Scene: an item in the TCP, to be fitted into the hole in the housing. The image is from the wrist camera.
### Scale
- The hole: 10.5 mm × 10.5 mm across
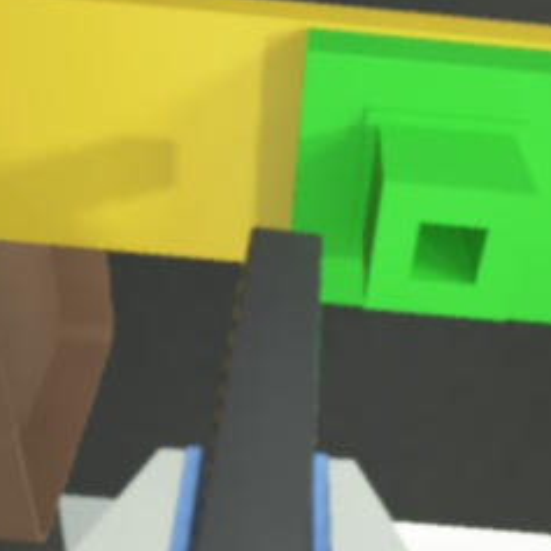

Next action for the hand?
Shift the item 24 mm to the right and 7 mm away from the viewer. Then push it straight in.
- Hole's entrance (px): (448, 254)
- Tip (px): (283, 260)
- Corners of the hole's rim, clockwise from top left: (419, 221), (489, 228), (475, 285), (408, 279)
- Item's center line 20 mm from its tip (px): (273, 353)
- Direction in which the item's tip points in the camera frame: [0.04, -0.56, 0.83]
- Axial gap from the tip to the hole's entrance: 11 mm
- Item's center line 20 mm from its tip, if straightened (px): (273, 353)
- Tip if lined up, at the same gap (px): (456, 296)
